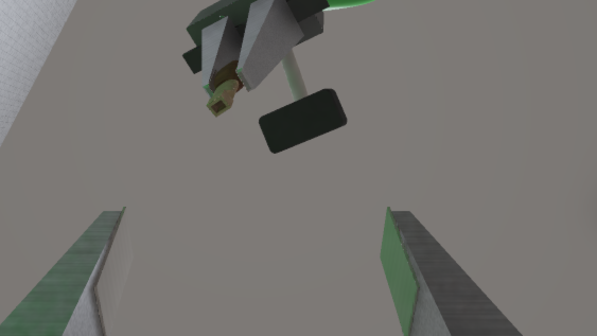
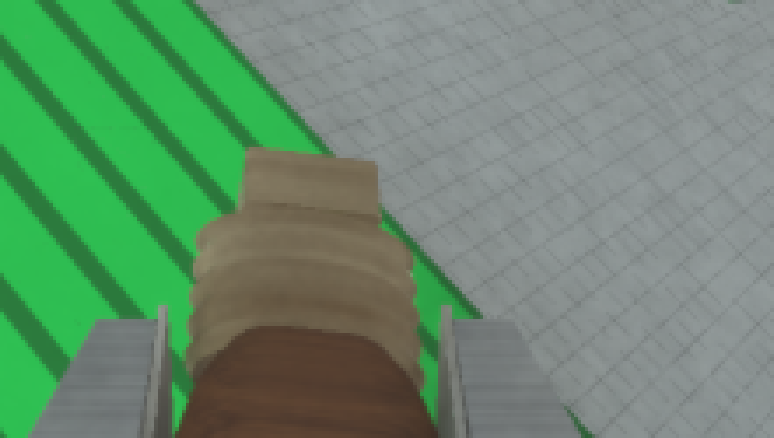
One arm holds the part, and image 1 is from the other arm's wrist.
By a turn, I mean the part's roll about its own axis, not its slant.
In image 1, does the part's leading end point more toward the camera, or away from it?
toward
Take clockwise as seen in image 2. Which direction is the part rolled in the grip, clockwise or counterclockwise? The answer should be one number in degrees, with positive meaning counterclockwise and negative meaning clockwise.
-8
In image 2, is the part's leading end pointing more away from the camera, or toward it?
away
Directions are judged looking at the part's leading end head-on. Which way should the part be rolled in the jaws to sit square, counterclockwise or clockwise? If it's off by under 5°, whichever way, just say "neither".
clockwise
